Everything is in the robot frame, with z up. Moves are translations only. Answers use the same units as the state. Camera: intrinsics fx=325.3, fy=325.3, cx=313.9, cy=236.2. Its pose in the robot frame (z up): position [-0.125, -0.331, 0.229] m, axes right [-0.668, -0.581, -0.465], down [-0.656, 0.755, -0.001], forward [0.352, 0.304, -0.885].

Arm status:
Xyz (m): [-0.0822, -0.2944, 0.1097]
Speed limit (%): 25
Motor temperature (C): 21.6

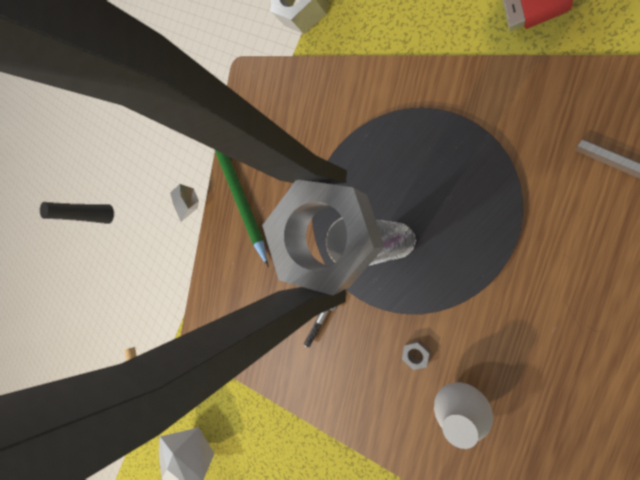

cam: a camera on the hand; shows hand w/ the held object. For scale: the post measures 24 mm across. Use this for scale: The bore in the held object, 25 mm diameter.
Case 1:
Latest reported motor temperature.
21.6 C
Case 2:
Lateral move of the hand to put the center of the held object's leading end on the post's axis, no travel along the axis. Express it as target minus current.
[-0.0047, -0.0007, 0.0000]
